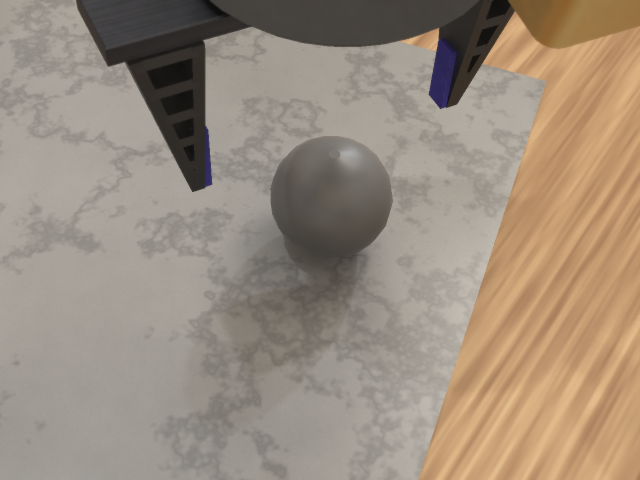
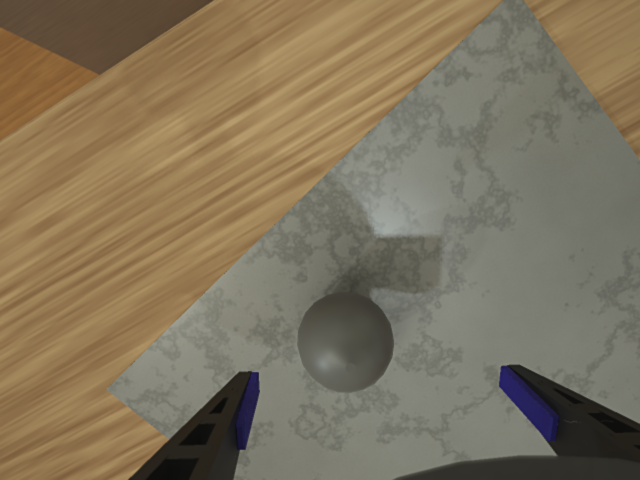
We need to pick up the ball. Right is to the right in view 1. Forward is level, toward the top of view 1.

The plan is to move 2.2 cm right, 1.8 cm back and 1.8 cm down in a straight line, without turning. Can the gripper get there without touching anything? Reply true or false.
true
